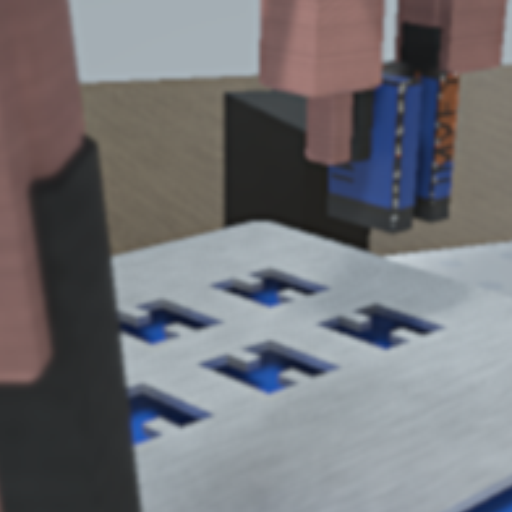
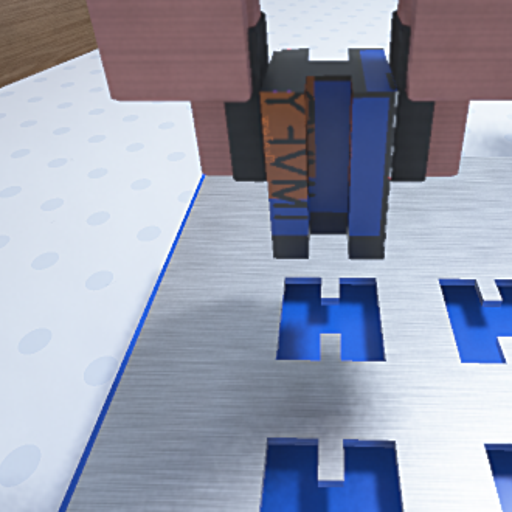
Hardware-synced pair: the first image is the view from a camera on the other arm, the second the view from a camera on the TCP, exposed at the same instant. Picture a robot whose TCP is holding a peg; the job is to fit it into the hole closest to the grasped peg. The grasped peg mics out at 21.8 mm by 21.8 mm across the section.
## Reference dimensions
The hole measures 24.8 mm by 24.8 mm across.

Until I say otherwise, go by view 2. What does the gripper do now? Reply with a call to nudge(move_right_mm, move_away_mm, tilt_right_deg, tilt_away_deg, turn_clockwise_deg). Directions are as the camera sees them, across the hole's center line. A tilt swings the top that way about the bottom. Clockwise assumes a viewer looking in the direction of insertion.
nudge(0.4, -0.1, 0, 0, 0)

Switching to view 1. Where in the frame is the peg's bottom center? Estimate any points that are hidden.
x=388, y=217

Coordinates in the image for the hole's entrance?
x=380, y=325

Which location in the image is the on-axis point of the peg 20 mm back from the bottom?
x=393, y=136

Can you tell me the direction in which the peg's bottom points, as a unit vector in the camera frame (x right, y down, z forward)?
[-0.05, 0.88, 0.46]

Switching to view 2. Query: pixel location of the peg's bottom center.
x=328, y=223

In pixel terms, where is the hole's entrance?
x=330, y=315

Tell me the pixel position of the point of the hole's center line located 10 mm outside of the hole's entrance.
x=330, y=286

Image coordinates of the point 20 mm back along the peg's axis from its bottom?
x=328, y=143

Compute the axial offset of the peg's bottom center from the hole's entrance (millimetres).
29

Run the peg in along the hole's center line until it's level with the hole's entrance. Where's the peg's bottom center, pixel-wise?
x=328, y=314

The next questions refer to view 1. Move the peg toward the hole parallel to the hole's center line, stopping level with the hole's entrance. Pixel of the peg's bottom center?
x=382, y=325

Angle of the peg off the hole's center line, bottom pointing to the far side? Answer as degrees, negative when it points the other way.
0
